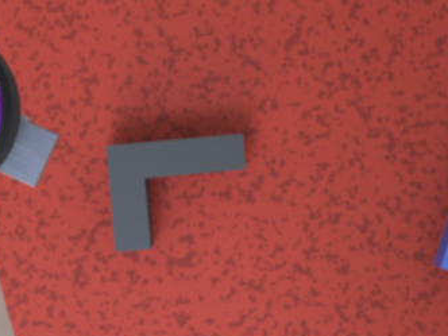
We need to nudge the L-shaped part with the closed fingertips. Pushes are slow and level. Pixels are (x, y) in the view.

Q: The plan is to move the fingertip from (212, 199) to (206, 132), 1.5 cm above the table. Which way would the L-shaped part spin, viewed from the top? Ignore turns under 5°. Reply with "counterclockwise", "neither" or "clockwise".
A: counterclockwise
